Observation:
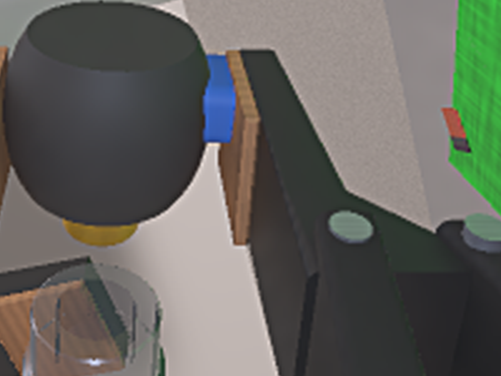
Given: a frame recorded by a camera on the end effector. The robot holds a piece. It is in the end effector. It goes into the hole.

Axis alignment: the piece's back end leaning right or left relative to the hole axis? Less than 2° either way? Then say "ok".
ok
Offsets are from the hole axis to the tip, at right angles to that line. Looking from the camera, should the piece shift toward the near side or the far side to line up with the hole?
Near side
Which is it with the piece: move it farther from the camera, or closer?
Move it closer to the camera, 7.3 mm.
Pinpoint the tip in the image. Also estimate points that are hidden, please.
[100, 221]
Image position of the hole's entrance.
[96, 308]
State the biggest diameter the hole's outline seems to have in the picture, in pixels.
80 px
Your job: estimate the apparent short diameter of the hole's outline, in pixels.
61 px
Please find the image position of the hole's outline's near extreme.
[95, 340]
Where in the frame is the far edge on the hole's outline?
[97, 278]
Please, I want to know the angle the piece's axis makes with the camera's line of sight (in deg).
52°
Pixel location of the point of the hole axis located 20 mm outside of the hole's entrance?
[99, 212]
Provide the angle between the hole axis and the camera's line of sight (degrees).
46°
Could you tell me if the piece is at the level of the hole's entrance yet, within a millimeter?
no
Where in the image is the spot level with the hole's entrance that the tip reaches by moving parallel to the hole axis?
[98, 277]
